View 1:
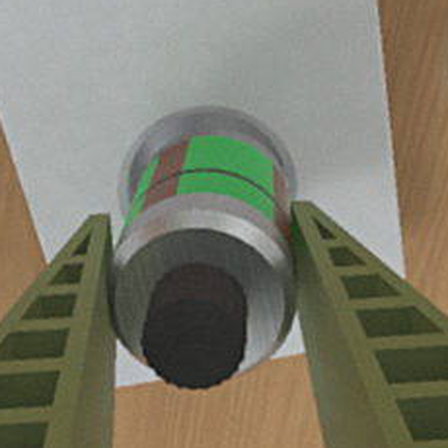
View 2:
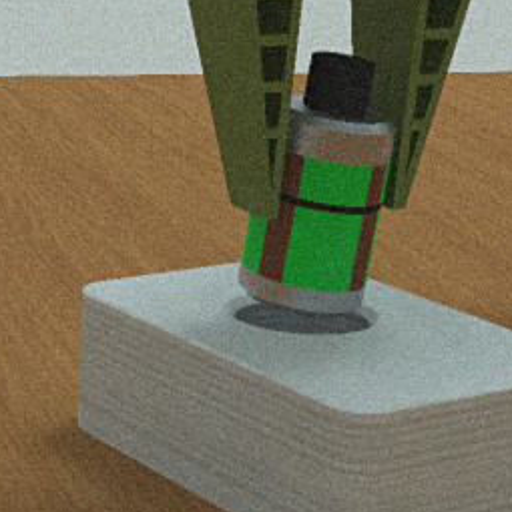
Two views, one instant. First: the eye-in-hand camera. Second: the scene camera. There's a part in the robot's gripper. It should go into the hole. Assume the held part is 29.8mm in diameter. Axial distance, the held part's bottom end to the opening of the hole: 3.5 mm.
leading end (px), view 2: (298, 298)
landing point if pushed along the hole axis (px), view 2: (297, 312)

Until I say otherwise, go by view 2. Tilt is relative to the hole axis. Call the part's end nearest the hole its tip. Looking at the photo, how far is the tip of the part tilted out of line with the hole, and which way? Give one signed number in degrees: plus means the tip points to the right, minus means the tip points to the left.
-7.6°

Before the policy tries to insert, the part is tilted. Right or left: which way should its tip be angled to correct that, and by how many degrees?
Right, 7.6 degrees
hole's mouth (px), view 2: (302, 312)
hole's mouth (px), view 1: (207, 191)
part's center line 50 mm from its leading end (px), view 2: (336, 96)
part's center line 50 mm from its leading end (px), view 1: (197, 315)
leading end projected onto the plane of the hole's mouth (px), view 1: (213, 191)
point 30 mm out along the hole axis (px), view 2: (308, 189)

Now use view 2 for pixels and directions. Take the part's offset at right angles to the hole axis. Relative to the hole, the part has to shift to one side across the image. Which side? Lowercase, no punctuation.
right

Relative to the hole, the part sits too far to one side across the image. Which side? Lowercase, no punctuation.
left
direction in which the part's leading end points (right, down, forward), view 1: [0.07, -0.42, 0.90]

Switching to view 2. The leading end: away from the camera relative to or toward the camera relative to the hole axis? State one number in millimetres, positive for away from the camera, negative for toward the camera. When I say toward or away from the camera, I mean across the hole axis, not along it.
-0.7
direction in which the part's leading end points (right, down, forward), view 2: [-0.15, 0.97, 0.18]
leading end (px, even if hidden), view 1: (214, 198)
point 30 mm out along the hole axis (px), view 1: (215, 264)

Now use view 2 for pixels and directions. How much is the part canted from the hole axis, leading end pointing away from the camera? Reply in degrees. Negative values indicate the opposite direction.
+1.4

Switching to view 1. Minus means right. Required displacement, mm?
1.3 mm

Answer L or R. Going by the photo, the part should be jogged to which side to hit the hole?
L
